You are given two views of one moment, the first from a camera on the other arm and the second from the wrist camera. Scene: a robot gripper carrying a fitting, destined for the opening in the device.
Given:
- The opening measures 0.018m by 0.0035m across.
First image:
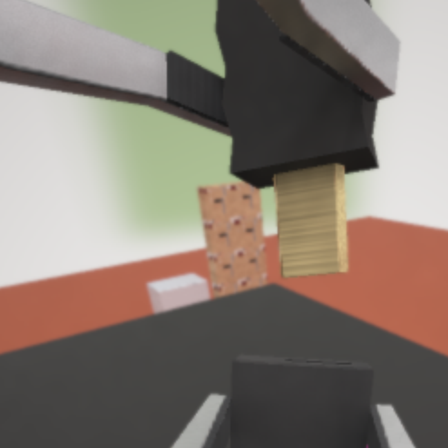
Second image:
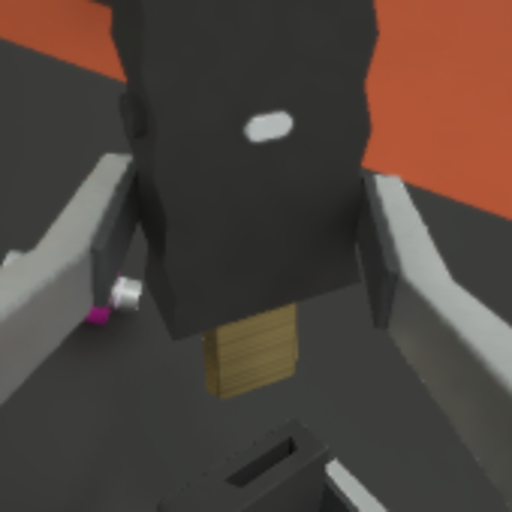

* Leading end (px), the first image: (312, 275)
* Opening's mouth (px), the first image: (318, 362)
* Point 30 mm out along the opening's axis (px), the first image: (327, 238)
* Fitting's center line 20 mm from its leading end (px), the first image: (307, 188)
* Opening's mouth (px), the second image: (264, 462)
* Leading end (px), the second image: (255, 381)
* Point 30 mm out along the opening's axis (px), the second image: (277, 343)
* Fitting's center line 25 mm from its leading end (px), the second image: (251, 274)
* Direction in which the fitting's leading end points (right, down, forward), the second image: [0.01, 0.86, 0.52]
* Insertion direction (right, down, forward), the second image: [-0.08, 0.90, 0.44]
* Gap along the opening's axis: 0.0215 m
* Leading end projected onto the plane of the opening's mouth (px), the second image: (247, 465)
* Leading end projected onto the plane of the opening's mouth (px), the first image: (306, 360)
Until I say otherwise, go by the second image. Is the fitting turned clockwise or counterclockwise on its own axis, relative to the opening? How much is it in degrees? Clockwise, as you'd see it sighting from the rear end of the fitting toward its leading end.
18° clockwise
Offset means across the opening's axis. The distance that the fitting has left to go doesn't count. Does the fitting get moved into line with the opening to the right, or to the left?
right
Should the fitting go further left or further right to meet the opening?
right
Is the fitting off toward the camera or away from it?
toward
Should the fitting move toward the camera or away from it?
away
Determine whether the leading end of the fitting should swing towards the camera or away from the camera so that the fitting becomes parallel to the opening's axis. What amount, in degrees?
5° towards
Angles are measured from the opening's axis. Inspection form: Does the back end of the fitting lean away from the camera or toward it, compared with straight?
The back end leans 5° toward the camera.
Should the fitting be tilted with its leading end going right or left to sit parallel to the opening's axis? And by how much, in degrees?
5° left
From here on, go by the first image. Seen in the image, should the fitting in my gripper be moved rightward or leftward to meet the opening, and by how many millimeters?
Rightward, 3.1 mm
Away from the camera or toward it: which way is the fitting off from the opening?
away
